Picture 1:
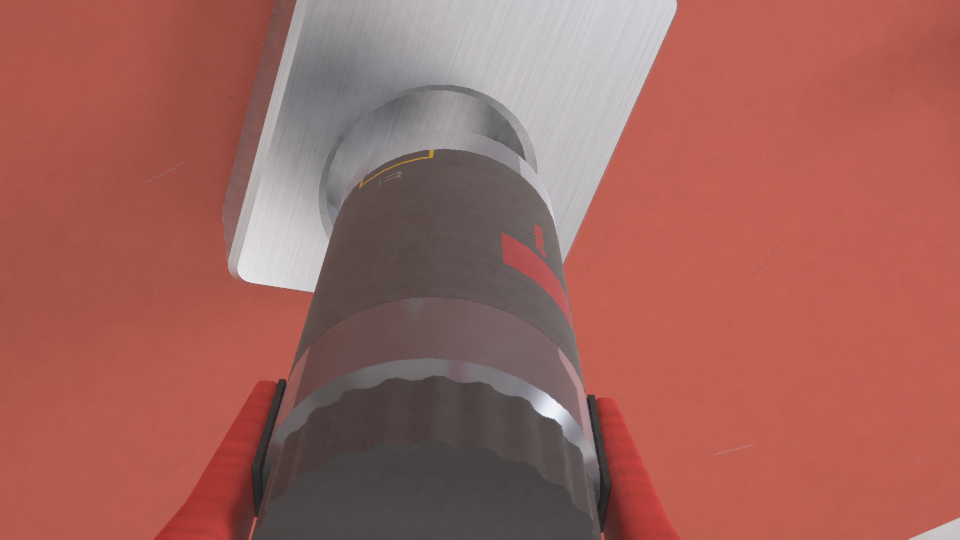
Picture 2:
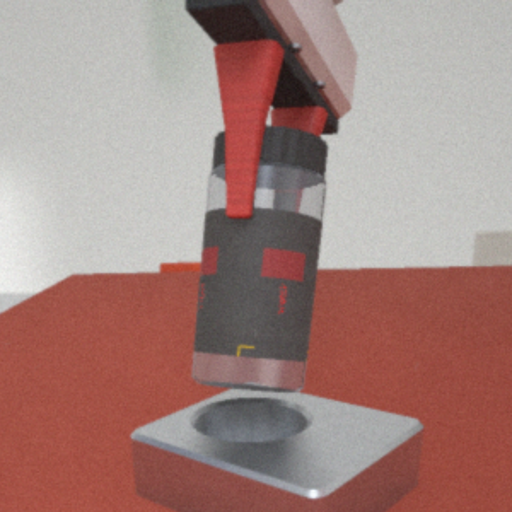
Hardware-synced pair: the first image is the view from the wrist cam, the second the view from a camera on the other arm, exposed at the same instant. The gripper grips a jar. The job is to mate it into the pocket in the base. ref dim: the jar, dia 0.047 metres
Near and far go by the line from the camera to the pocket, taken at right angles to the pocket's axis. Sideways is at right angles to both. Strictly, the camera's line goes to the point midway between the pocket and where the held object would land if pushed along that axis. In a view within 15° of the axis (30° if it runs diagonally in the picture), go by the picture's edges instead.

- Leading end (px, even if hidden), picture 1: (446, 226)
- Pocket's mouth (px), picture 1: (431, 193)
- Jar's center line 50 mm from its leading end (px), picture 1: (439, 361)
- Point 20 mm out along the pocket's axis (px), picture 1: (454, 234)
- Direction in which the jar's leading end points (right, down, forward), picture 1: [-0.01, -0.50, 0.86]
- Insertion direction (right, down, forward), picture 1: [-0.29, -0.51, 0.81]
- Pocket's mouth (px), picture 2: (250, 417)
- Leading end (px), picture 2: (247, 386)
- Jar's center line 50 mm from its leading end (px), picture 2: (259, 263)
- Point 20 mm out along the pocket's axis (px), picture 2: (250, 372)
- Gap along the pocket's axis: 13.7 mm
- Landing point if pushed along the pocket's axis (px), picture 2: (247, 417)
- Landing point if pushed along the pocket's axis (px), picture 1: (431, 199)

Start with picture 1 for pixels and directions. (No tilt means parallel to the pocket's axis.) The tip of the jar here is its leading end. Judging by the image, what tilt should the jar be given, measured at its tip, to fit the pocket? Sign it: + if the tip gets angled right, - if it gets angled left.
-14°

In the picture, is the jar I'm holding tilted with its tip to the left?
No

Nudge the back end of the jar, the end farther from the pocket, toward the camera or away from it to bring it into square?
Away from it

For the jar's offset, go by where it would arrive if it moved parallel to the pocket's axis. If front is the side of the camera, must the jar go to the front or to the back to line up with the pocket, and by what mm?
To the front, 1.4 mm.

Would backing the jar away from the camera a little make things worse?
Yes

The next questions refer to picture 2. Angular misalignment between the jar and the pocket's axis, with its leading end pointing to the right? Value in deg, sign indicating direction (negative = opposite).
-7
